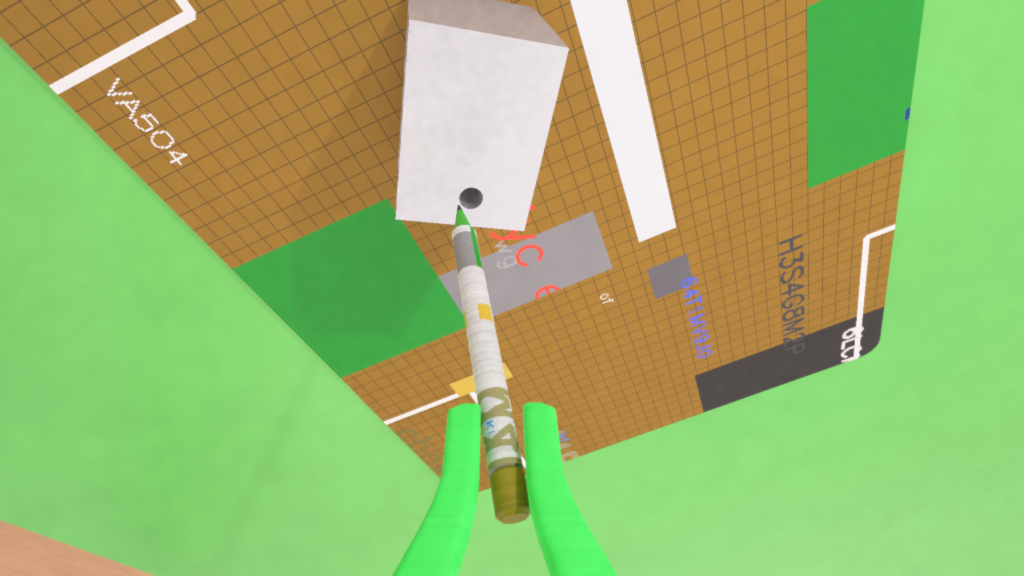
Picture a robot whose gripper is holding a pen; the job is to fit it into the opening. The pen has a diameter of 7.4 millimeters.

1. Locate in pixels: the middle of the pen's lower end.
(458, 205)

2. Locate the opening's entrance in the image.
(471, 198)

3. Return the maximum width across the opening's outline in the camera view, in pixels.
24 px

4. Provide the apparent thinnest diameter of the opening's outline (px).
21 px

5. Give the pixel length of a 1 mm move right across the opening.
2.9

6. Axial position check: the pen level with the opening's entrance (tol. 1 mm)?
No

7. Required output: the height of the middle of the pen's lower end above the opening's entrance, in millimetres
11 mm

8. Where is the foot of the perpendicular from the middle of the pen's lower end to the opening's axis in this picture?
(474, 214)

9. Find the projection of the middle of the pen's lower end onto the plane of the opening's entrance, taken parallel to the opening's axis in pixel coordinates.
(456, 189)

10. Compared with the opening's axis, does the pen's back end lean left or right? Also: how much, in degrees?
Right, 1°

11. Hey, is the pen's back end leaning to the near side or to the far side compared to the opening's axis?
Far side

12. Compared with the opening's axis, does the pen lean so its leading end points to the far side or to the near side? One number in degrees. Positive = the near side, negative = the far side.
9

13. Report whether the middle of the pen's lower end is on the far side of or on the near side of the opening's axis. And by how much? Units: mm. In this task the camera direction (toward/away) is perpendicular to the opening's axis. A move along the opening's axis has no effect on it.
Near side, 4 mm

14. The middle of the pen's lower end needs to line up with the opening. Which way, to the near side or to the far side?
Far side
